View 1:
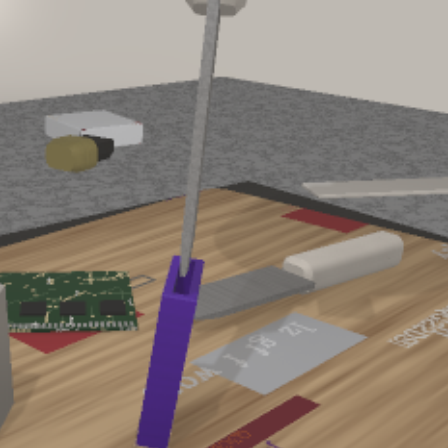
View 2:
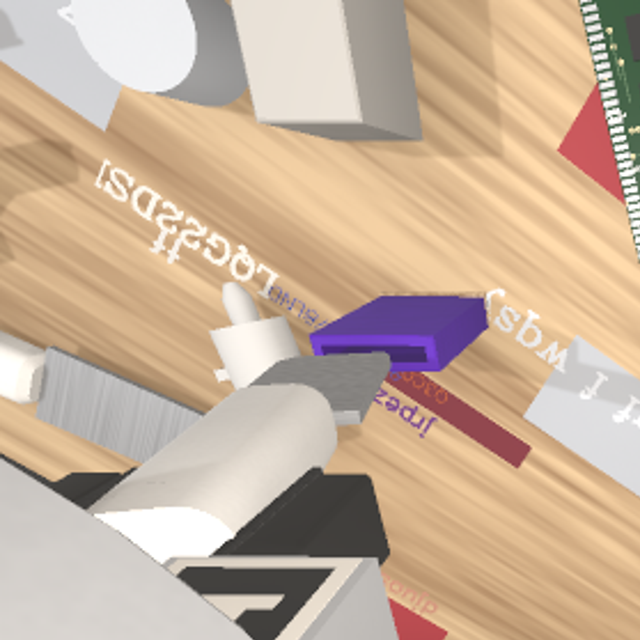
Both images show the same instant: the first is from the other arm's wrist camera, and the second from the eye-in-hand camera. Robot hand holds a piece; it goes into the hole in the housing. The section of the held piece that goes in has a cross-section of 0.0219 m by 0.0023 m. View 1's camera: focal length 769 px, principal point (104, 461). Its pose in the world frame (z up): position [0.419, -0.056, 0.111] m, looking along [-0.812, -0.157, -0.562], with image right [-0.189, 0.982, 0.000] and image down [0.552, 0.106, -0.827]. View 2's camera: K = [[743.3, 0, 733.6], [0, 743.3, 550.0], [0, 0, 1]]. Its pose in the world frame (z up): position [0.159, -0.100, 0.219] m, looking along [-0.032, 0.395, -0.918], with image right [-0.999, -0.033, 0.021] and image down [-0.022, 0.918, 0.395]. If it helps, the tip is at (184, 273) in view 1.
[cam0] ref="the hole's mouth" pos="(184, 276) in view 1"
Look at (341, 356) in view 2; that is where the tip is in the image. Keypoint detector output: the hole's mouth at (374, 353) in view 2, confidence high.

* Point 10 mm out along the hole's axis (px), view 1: (192, 236)
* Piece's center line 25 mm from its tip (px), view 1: (197, 160)
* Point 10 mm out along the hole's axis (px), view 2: (356, 366)
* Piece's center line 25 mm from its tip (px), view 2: (320, 381)
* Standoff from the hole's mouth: 3 mm
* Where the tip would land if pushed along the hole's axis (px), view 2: (347, 353)
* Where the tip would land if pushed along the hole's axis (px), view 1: (182, 285)
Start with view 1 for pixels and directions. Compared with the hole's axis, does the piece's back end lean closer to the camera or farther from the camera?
Farther
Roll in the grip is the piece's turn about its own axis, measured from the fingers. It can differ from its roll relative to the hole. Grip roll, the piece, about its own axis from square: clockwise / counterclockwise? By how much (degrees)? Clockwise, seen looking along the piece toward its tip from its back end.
1° counterclockwise
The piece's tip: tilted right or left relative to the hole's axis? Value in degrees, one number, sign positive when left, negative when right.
-4
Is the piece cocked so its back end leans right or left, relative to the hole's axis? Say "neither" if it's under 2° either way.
Left
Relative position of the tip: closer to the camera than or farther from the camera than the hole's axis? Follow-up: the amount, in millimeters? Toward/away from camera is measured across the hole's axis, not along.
6 mm closer
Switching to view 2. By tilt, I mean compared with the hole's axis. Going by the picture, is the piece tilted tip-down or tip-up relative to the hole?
tip-down
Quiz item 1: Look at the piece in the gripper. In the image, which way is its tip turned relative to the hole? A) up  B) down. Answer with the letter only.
B
